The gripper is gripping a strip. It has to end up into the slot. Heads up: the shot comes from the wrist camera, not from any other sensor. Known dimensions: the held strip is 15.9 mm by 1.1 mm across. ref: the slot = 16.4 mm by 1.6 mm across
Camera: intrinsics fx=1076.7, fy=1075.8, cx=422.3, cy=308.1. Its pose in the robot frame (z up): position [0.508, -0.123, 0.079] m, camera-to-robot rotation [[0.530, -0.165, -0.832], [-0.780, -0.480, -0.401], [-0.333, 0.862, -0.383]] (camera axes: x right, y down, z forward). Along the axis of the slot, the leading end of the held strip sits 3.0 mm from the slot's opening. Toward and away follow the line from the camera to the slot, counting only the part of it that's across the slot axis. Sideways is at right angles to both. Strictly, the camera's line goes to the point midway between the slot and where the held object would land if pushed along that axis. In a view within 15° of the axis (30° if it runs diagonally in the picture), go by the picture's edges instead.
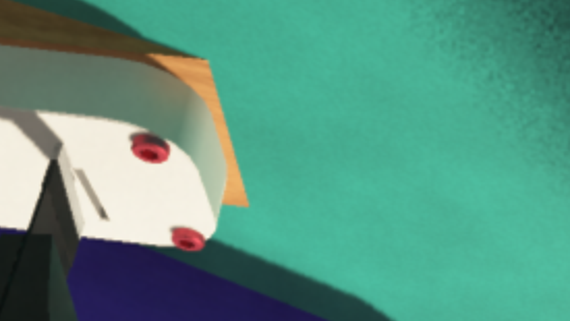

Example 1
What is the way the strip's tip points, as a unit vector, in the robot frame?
[-0.47, 0.08, -0.88]
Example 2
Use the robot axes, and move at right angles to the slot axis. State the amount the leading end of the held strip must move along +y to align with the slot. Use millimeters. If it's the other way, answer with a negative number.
-5
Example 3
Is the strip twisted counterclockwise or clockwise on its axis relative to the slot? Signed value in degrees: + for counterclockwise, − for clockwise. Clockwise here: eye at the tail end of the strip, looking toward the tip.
0
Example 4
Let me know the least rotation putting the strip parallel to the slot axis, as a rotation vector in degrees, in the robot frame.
[4, -21, -4]
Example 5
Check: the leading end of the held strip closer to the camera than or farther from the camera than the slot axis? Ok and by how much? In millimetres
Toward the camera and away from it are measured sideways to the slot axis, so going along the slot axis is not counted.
Closer, 8 mm
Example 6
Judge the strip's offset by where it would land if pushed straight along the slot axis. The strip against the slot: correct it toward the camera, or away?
away
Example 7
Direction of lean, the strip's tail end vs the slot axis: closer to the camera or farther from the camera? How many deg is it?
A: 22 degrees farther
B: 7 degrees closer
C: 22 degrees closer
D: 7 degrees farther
C
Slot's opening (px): (91, 195)
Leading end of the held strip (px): (70, 184)
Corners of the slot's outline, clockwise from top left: (71, 168), (81, 170), (109, 220), (99, 219)
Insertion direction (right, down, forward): [0.13, -0.91, 0.40]
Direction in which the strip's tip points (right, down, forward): [-0.02, -0.72, 0.69]
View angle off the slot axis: 64 degrees
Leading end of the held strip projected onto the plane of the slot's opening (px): (75, 167)
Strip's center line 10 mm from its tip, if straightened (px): (53, 241)
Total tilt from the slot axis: 22 degrees
